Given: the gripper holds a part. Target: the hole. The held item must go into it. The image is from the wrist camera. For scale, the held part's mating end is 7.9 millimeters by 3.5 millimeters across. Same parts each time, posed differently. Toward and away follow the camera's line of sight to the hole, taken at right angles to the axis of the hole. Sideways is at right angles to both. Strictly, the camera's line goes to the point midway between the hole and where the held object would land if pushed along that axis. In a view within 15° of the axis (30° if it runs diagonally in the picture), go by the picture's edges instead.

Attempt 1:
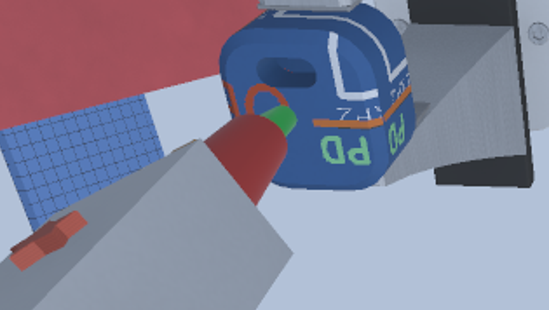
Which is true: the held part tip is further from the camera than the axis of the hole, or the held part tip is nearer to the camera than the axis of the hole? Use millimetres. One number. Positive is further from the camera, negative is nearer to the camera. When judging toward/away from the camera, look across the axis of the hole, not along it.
-2

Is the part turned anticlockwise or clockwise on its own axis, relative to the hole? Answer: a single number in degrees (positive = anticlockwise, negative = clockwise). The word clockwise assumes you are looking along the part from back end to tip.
26

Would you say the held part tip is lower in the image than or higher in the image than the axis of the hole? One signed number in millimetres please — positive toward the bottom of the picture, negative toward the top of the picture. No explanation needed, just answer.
4

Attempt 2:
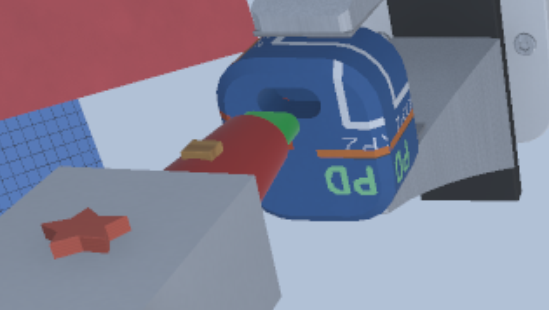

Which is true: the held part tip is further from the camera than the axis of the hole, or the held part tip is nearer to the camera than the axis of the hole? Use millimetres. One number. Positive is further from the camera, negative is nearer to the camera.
0

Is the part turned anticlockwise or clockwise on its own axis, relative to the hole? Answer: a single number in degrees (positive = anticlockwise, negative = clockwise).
-2

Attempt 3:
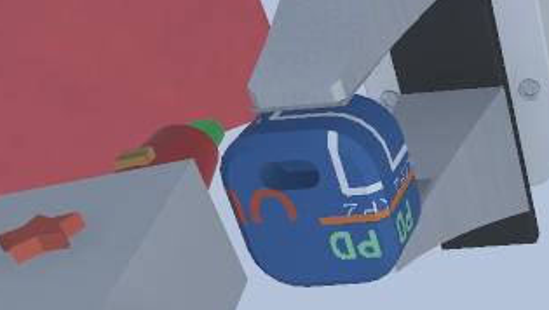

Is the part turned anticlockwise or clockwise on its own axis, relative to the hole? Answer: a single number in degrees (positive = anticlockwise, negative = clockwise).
3

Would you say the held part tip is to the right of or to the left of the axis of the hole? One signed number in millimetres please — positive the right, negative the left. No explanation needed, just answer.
-13

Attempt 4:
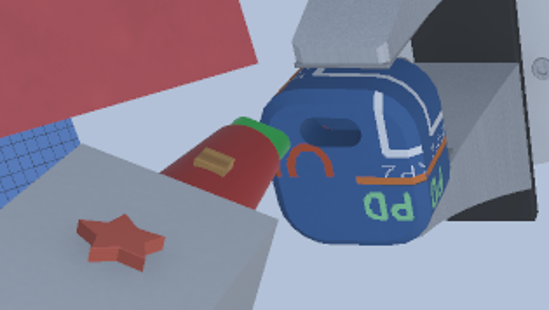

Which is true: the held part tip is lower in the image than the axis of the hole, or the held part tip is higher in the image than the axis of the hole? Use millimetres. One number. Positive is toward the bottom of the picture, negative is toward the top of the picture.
-4

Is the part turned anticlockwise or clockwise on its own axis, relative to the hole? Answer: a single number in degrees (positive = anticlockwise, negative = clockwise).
-26

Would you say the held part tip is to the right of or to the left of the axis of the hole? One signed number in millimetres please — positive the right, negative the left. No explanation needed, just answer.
-6

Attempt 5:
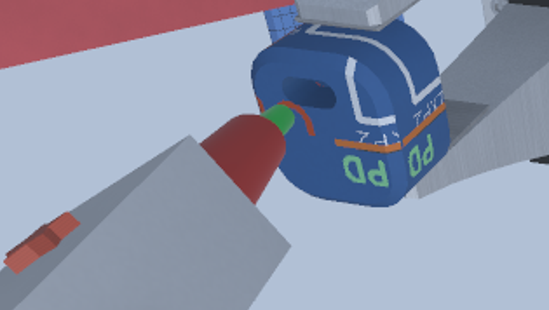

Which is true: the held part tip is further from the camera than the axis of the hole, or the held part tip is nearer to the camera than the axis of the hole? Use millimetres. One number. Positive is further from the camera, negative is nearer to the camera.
-3

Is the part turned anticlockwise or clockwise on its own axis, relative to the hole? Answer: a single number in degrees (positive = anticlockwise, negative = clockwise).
30

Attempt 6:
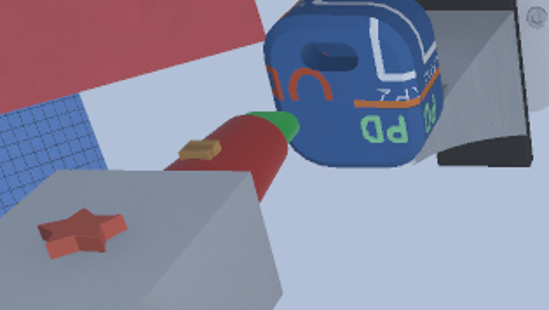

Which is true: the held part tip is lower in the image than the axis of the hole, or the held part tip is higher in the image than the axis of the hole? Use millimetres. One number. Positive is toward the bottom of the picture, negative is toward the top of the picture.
0

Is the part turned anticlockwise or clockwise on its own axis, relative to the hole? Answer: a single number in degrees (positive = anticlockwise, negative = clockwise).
0

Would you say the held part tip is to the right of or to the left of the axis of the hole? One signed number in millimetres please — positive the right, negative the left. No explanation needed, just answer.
0
